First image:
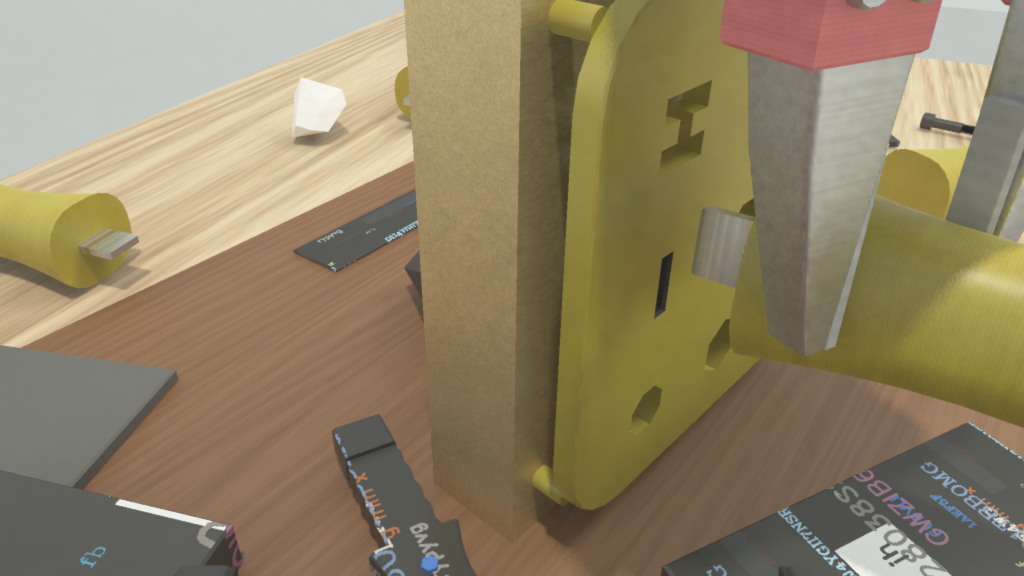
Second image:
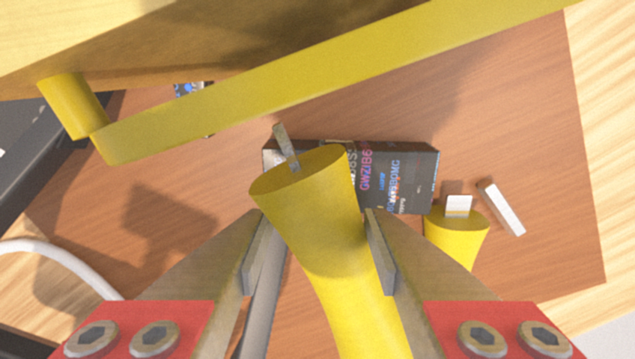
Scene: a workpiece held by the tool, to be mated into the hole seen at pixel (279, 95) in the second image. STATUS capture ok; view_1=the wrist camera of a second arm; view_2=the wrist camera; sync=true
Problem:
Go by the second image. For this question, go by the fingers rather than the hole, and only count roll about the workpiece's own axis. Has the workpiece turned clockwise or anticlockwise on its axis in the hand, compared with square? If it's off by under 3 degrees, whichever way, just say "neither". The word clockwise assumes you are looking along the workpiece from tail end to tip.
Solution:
Clockwise
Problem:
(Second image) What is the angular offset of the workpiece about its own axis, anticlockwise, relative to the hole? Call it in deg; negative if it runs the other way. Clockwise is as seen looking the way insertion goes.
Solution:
-9.0
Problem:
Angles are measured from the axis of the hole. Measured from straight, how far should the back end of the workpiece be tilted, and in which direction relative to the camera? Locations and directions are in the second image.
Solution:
3.6°, away from the camera
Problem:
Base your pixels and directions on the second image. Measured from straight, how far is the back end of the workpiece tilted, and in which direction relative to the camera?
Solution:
3.6°, toward the camera
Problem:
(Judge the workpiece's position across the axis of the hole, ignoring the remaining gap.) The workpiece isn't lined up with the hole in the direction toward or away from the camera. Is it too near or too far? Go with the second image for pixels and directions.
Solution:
Too near
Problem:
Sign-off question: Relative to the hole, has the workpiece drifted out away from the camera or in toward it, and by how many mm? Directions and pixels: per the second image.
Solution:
In toward the camera, 12.2 mm
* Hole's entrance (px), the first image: (663, 285)
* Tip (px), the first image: (699, 239)
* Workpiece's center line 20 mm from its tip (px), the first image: (817, 274)
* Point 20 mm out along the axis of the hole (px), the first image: (764, 330)
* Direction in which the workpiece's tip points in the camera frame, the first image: [-0.78, -0.30, 0.55]
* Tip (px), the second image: (276, 124)
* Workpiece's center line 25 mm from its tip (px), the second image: (313, 204)
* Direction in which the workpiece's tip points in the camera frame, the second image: [-0.39, -0.88, -0.27]
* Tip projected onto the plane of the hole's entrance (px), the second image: (267, 101)
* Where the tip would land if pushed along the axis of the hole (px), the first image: (667, 227)
